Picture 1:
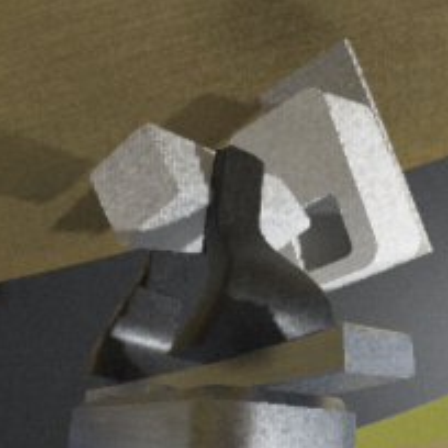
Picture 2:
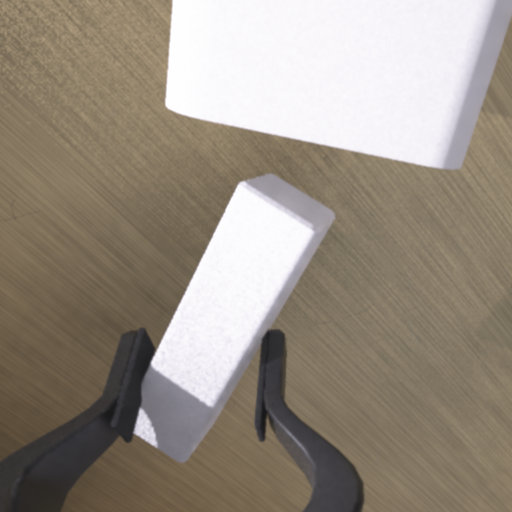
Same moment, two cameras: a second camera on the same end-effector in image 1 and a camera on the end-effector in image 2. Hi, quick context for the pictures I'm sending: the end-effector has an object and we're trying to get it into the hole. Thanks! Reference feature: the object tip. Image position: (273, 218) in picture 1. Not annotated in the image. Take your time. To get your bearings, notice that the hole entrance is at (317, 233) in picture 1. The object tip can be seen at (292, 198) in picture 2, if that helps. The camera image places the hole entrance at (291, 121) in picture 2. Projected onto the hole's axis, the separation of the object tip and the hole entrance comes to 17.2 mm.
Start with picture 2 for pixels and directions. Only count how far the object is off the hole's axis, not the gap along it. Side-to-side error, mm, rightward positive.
3 mm
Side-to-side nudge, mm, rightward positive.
-3 mm
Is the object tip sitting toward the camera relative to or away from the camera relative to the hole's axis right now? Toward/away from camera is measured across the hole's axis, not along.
Away
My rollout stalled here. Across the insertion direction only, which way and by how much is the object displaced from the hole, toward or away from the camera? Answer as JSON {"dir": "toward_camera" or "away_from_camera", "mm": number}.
{"dir": "away_from_camera", "mm": 7}
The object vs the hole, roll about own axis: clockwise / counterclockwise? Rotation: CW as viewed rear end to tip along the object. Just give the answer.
Counterclockwise
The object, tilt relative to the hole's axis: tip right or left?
Right
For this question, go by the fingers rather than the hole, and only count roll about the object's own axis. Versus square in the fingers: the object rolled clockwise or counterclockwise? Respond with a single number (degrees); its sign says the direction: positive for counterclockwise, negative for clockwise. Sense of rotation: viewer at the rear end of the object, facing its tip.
15
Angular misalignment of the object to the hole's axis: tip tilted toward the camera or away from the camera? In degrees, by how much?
0°
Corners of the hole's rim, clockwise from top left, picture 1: (285, 215), (332, 192), (354, 253), (303, 273)
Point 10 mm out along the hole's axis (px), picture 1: (300, 235)
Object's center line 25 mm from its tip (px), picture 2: (244, 287)
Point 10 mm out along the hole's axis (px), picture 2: (282, 171)
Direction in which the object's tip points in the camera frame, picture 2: [0.48, -0.80, -0.35]
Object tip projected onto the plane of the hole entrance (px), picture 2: (307, 119)
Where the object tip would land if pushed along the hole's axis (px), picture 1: (304, 217)
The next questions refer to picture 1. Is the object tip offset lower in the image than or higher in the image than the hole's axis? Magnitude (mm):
6 mm higher
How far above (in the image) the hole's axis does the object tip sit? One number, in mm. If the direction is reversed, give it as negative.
6
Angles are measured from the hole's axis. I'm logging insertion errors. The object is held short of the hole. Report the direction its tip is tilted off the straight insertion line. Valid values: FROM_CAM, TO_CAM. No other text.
FROM_CAM
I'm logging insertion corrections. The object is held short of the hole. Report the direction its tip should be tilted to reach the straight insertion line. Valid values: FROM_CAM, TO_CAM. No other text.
TO_CAM
